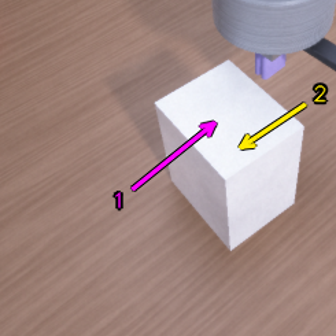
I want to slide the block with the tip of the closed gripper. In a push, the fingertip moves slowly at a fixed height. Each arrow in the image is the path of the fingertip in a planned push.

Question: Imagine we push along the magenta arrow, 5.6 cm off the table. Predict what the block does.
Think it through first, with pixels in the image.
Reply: The push goes from (133, 188) to (213, 123).
In the image, it goes mostly right.
The center of mass is at (229, 156). Projected to the push's height, it's at (229, 148).
The push's line passes above the center of mass.
Pushing right, above the center of mass, turns it clockwise.
Answer: It slides, and turns clockwise by about 25° (seen from above).
